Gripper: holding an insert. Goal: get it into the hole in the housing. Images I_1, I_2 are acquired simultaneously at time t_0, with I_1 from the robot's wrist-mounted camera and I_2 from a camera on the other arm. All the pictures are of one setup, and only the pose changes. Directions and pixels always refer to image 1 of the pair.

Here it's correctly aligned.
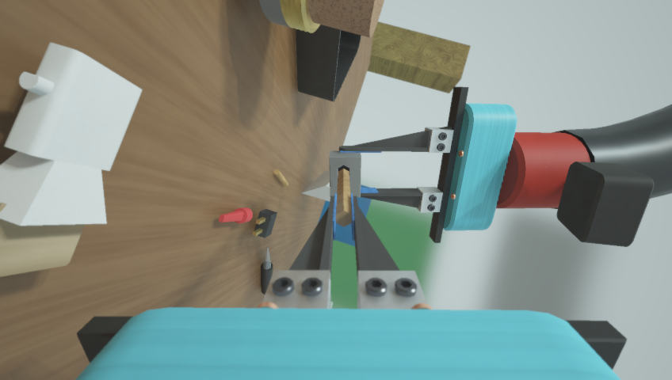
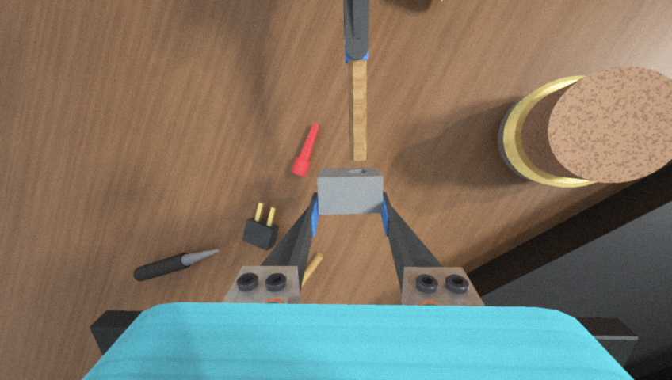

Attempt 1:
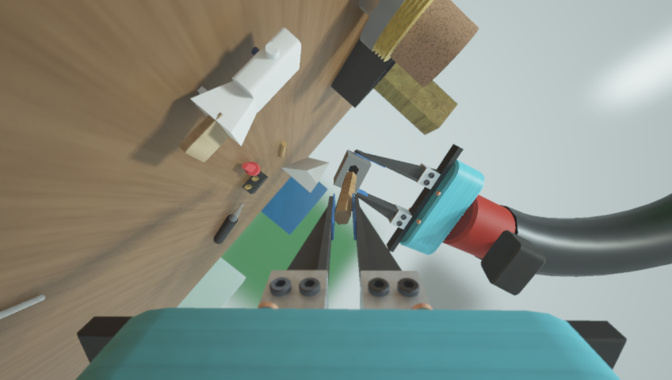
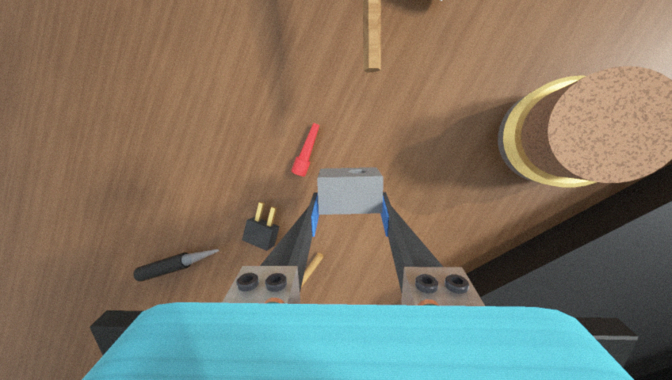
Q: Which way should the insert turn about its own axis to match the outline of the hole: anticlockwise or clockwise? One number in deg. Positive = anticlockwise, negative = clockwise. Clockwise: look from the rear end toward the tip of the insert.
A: -3

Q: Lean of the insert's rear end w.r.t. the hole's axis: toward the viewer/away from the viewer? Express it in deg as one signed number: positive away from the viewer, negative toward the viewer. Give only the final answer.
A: -4

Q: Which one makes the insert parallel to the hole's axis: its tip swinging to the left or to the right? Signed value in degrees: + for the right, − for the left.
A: -6

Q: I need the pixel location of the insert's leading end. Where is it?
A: (350, 177)

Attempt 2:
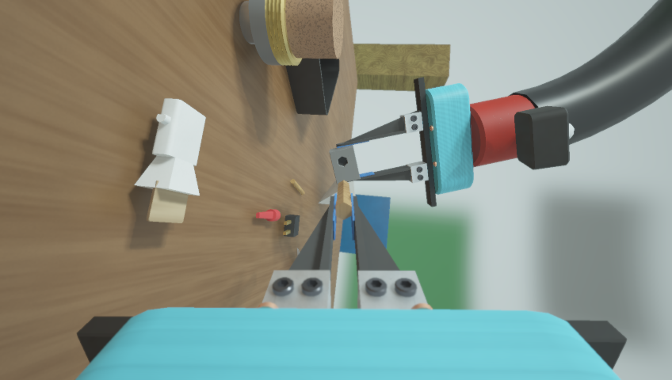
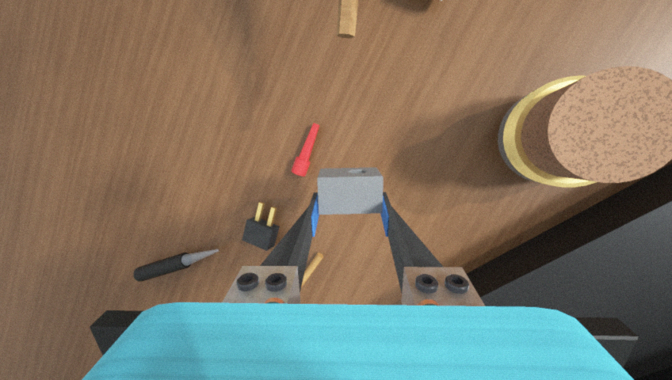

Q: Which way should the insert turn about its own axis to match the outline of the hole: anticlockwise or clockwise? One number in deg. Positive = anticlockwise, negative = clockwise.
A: 12

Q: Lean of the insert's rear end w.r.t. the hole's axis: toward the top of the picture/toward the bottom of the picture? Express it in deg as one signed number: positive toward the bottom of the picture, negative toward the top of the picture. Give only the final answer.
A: -6

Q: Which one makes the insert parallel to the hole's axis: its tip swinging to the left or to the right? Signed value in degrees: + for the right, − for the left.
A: -1

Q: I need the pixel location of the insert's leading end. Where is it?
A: (343, 186)

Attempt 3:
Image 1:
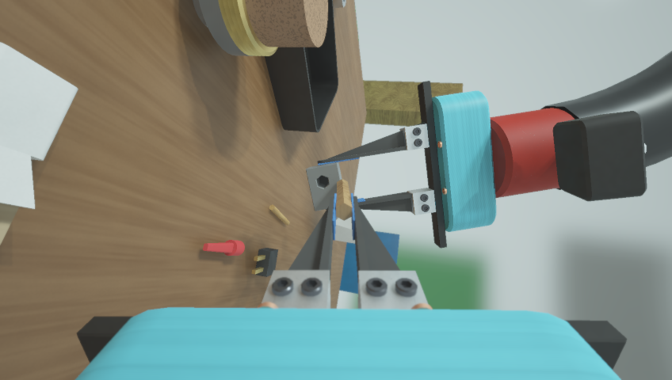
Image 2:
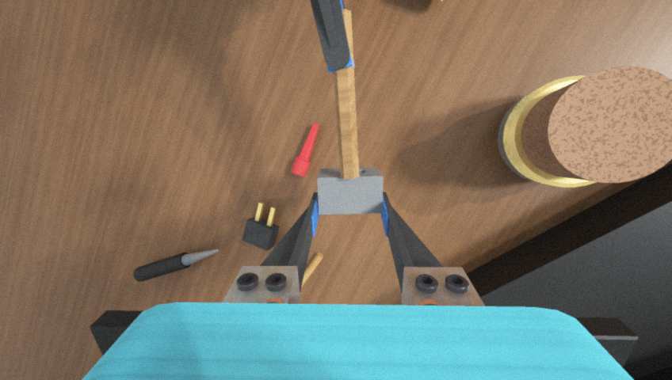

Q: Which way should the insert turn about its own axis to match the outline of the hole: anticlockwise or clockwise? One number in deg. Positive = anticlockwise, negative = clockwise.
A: 11

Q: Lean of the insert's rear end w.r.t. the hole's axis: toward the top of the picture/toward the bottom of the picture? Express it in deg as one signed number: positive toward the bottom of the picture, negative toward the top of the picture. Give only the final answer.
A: 2

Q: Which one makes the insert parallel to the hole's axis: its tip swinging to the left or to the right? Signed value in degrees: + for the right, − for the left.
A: 3

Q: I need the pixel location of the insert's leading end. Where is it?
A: (342, 184)

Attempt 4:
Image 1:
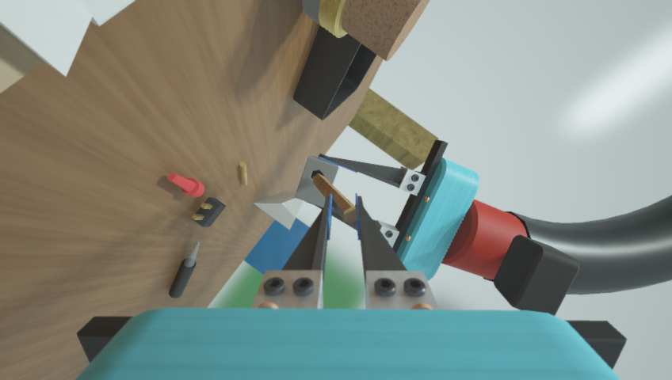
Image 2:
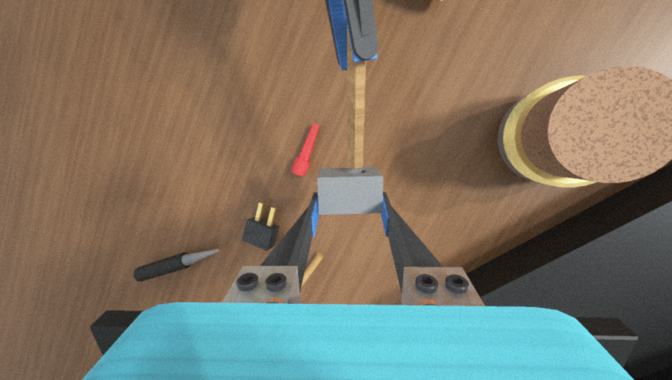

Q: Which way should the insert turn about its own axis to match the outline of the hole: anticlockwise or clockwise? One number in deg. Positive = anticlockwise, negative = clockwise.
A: -21

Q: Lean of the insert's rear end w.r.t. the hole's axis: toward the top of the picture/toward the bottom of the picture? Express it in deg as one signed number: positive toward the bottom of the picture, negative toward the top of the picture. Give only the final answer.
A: 5

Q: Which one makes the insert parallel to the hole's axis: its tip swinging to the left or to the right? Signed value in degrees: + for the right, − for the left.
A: 14

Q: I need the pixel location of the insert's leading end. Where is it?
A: (318, 179)

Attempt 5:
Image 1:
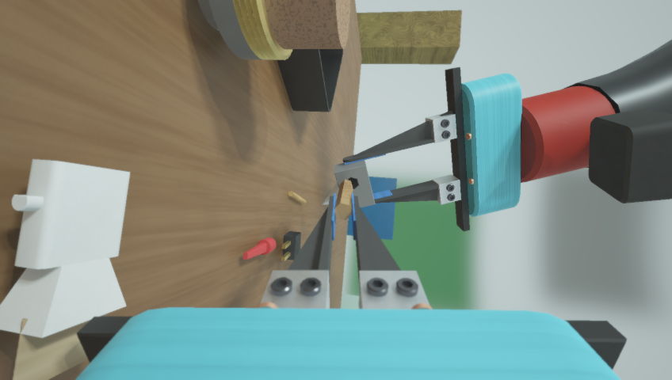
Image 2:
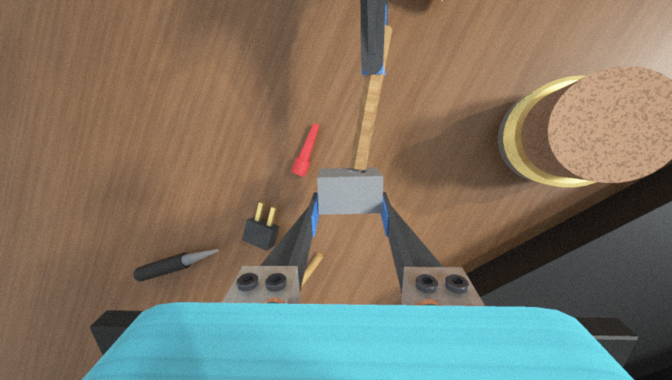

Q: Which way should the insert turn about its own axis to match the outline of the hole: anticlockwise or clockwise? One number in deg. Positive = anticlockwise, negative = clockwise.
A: -2

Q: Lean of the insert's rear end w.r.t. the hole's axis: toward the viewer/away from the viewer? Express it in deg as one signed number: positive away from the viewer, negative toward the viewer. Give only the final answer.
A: -10

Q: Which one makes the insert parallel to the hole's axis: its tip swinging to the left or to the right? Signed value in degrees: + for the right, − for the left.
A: -2

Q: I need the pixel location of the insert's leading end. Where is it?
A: (346, 185)
